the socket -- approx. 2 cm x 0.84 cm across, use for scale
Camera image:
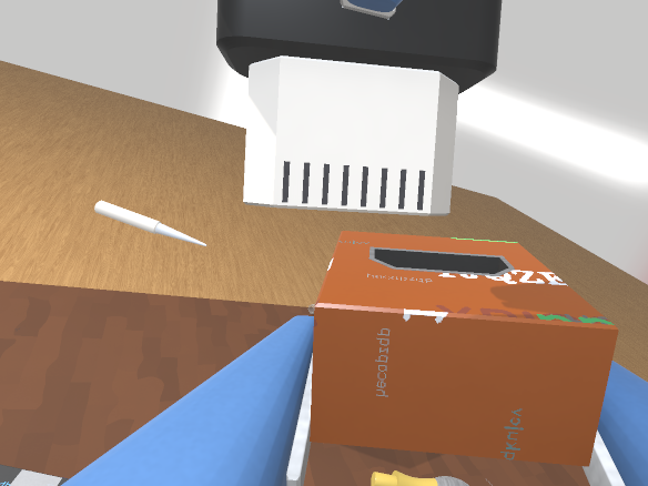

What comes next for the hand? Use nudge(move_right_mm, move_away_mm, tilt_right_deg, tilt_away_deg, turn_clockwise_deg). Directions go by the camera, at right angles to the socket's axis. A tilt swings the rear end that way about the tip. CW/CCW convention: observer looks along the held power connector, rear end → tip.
nudge(11.2, 22.1, 1, -9, 10)
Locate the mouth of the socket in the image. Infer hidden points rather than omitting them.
(440, 261)
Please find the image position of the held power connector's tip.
(348, 209)
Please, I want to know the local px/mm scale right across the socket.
6.7
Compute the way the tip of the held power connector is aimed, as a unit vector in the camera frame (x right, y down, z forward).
[-0.06, 1.00, 0.06]
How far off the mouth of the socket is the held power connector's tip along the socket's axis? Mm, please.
11 mm
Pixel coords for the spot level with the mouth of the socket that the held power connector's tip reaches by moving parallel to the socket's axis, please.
(342, 318)
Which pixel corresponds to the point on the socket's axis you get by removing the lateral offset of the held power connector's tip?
(448, 186)
